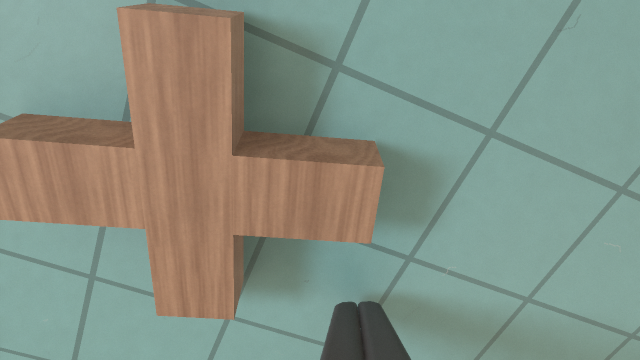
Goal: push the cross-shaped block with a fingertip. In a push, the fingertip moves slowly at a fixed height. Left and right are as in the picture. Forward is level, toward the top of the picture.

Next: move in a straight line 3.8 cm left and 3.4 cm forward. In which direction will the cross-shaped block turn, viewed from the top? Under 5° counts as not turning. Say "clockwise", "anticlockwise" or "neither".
clockwise
